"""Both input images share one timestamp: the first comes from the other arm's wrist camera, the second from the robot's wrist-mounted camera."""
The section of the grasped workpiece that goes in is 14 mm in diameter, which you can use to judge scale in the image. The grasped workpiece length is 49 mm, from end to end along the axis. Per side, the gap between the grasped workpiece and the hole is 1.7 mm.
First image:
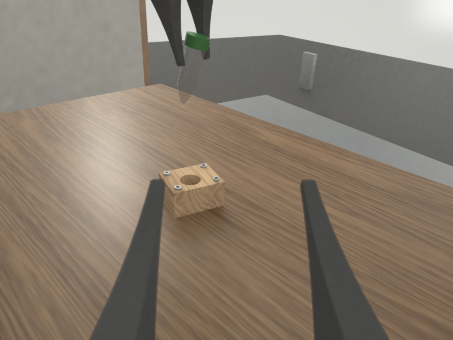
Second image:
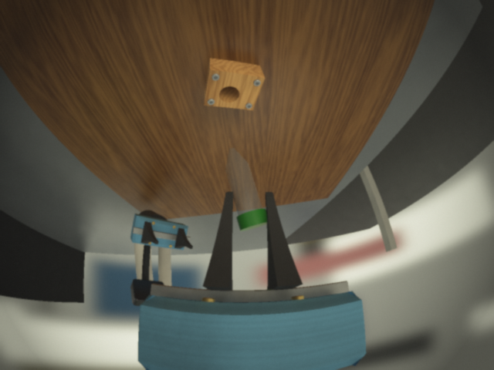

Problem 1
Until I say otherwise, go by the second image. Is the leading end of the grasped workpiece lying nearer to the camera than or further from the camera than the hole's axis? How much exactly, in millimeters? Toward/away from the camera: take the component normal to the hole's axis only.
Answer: nearer, 4.7 mm

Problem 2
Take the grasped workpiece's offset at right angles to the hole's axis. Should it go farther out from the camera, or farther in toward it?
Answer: Farther out from the camera, 4.7 mm.

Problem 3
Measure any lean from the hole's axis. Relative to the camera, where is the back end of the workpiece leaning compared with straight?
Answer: Away from the camera

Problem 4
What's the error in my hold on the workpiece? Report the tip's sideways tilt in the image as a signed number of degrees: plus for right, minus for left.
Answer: -9°

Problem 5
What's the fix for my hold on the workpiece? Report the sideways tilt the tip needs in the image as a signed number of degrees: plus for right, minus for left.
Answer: 9°

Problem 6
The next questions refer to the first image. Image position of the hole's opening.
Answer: (190, 179)

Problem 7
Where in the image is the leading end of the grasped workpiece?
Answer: (182, 102)

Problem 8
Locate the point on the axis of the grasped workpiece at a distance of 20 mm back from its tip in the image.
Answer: (188, 76)

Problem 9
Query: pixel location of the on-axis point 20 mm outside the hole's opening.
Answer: (190, 158)

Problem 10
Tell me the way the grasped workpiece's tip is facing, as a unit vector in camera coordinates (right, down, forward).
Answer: [-0.28, 0.84, 0.47]

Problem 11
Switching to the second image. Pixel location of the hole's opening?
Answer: (229, 94)

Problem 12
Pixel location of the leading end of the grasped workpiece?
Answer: (231, 149)

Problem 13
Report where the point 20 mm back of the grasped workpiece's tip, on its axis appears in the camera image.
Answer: (240, 178)

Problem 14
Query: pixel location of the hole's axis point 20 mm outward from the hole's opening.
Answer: (231, 108)

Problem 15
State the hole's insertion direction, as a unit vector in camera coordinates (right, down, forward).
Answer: [-0.12, -0.88, 0.47]

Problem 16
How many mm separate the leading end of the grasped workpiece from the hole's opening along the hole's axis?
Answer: 65.5 mm

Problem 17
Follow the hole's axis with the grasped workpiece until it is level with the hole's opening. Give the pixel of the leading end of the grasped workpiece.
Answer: (225, 90)

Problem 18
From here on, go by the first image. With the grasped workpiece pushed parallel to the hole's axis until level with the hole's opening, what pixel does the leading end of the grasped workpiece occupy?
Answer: (184, 178)

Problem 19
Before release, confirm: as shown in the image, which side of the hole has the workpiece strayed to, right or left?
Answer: Left

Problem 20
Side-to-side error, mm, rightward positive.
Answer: -5.0 mm
